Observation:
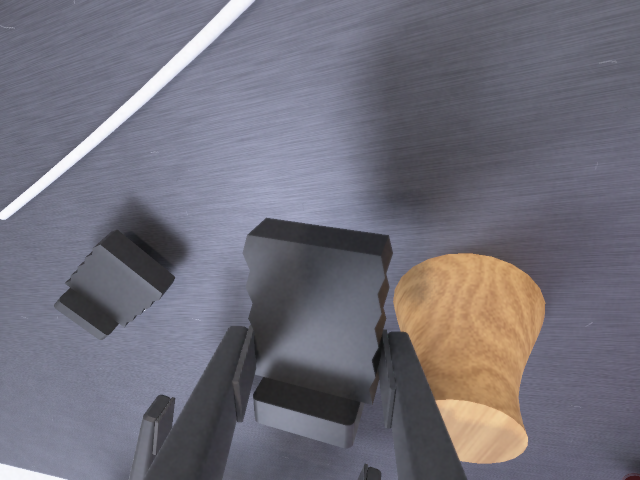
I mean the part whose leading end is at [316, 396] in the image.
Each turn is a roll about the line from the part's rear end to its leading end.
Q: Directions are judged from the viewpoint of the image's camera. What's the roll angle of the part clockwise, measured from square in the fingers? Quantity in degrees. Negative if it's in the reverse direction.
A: 15.6
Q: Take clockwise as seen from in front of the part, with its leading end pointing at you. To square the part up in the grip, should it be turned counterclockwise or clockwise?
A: clockwise
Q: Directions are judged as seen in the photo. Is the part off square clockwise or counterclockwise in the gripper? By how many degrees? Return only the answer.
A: clockwise, 15.6°
